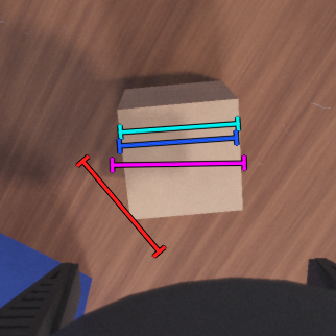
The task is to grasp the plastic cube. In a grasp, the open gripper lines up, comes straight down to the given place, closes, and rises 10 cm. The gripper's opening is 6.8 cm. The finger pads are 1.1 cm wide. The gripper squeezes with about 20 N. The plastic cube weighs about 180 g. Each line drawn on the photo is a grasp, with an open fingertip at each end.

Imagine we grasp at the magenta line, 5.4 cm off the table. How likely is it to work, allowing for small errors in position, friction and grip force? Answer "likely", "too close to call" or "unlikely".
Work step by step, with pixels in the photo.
Open fingertips: (112, 165) and (244, 162)
Way in: clear.
The fingers overlap it by 0.5 cm from their tips.
Width at the pads: 5.8 cm
Once gripped, the pads press on it head-on.
Weight: about 180 g
Center of mass: (179, 145), 0.3 cm horizontally from the middle of where it's gripped
The pads can hold that.
Answer: likely
